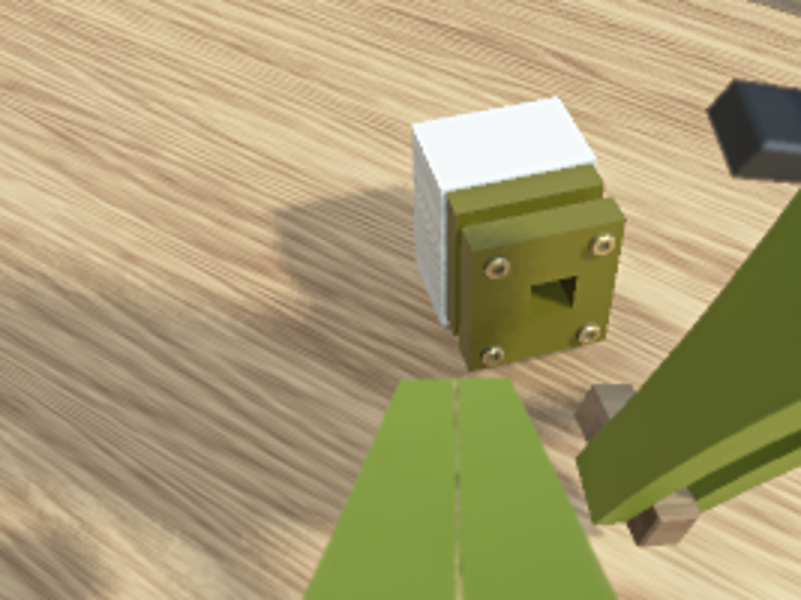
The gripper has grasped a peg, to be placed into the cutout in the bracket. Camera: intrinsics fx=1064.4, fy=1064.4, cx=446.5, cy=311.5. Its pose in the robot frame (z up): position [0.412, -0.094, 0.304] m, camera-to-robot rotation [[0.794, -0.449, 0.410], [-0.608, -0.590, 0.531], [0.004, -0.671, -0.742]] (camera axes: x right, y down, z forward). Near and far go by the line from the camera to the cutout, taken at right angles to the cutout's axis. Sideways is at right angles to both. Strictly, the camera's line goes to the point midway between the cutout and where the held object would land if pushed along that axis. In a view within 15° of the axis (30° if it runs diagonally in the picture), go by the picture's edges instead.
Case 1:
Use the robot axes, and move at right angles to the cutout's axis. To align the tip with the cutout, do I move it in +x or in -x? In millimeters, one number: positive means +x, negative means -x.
1
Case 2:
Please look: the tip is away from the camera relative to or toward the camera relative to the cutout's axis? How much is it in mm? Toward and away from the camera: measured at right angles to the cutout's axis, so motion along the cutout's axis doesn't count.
Toward, 2 mm
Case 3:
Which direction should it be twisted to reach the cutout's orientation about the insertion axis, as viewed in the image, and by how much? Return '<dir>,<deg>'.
counterclockwise,19
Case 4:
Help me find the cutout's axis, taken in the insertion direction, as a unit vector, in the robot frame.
[0.35, 0.94, 0.00]
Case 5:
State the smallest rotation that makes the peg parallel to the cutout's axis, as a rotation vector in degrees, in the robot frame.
[0, 0, 0]
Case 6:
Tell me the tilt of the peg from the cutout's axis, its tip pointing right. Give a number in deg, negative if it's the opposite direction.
0
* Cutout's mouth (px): (552, 297)
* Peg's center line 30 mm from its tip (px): (660, 513)
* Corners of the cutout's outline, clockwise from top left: (531, 285), (577, 275), (572, 308), (528, 318)
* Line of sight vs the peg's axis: 58°
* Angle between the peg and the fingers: 75°
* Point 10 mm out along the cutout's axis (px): (568, 328)
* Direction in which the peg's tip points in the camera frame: [-0.29, -0.71, 0.64]
